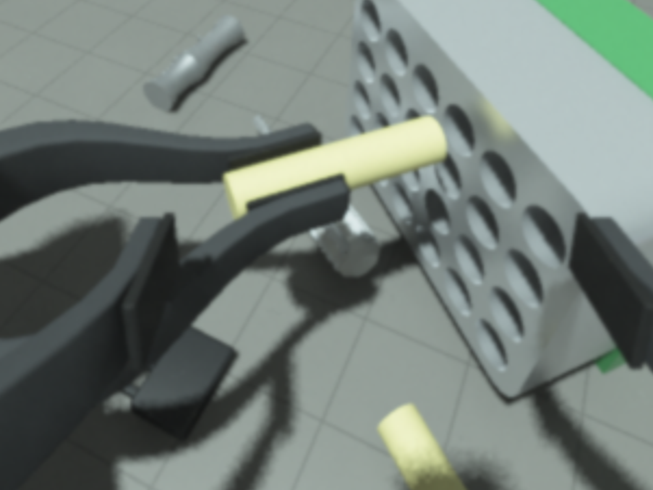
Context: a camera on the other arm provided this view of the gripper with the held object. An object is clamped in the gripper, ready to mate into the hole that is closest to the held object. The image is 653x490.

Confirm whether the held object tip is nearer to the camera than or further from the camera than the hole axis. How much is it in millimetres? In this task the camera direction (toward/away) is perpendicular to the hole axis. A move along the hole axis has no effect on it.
Further, 0.7 mm
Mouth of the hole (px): (458,130)
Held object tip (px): (432,139)
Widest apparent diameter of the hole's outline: 55 px
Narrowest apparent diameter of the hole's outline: 27 px
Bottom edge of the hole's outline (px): (467,156)
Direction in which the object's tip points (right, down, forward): [0.92, -0.23, 0.31]
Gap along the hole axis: 9.0 mm
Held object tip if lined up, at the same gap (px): (433,137)
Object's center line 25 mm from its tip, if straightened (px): (359,161)
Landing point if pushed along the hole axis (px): (458,132)
